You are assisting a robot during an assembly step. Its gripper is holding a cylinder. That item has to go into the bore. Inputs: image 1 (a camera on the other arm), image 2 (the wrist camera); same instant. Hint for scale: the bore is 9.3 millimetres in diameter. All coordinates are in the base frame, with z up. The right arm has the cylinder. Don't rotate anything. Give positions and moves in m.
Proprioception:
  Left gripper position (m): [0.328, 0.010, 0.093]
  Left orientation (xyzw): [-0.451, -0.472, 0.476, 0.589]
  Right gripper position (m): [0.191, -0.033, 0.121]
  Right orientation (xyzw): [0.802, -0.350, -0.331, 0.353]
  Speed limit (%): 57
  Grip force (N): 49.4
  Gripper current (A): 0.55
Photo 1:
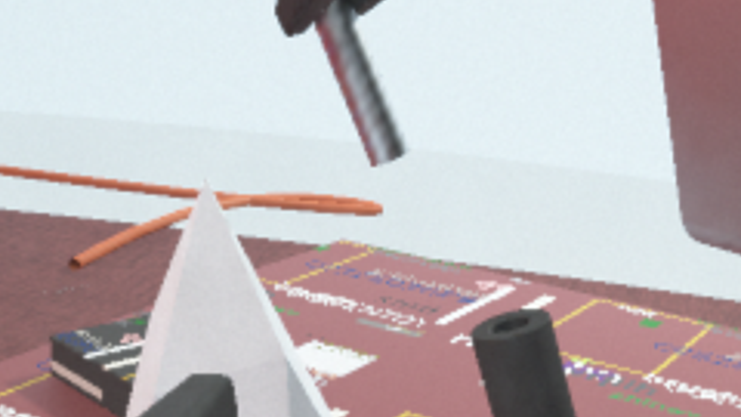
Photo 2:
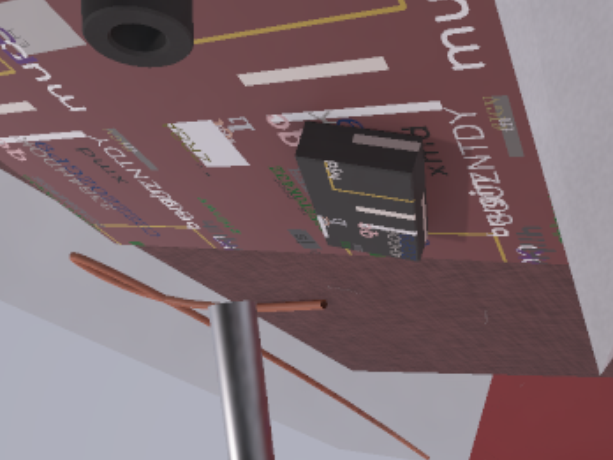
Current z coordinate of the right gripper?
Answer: 0.121 m
